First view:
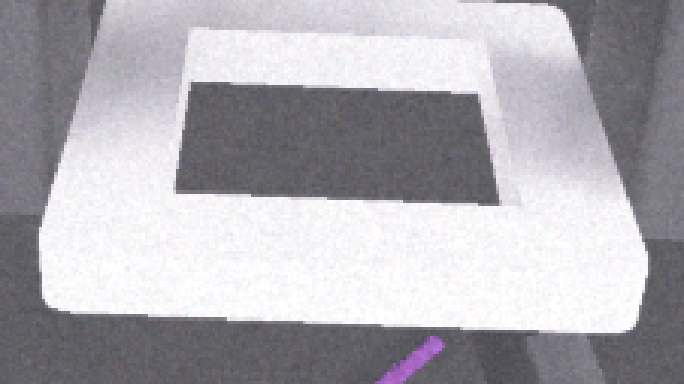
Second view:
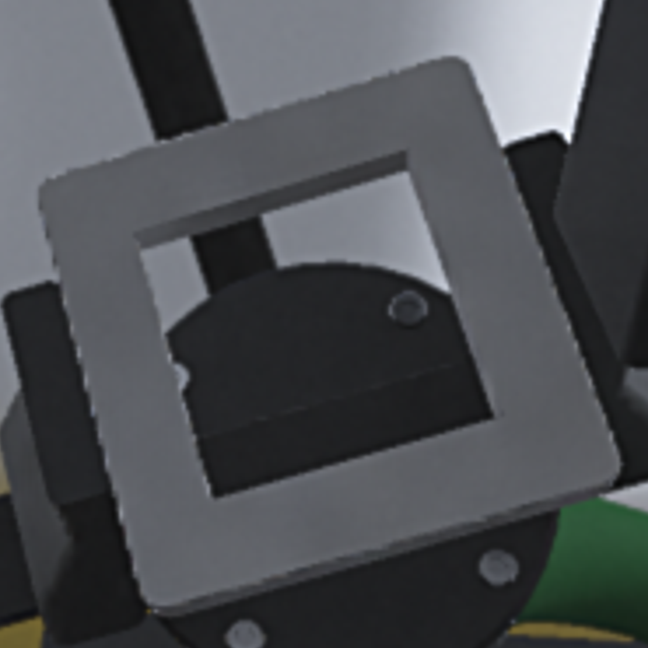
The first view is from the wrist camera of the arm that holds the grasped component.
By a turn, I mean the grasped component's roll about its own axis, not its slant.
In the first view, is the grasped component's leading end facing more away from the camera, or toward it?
away
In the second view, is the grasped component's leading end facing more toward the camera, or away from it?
toward
